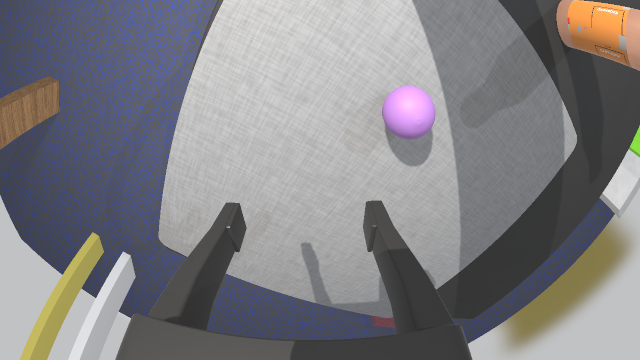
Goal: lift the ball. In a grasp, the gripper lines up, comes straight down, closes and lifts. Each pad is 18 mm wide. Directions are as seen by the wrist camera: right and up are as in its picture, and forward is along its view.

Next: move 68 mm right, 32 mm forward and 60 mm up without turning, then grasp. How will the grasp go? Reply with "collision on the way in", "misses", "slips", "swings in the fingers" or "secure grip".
secure grip

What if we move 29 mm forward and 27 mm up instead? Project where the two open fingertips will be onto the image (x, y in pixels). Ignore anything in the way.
(256, 168) and (356, 166)

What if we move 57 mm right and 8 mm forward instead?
(348, 214) and (450, 209)

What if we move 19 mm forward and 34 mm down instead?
(255, 264) and (357, 264)

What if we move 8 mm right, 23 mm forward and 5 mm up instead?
(267, 203) and (370, 201)

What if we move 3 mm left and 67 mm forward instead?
(265, 203) and (344, 202)

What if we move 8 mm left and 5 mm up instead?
(230, 205) and (349, 204)

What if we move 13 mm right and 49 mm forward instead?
(281, 206) and (369, 204)

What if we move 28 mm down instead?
(246, 264) and (362, 264)
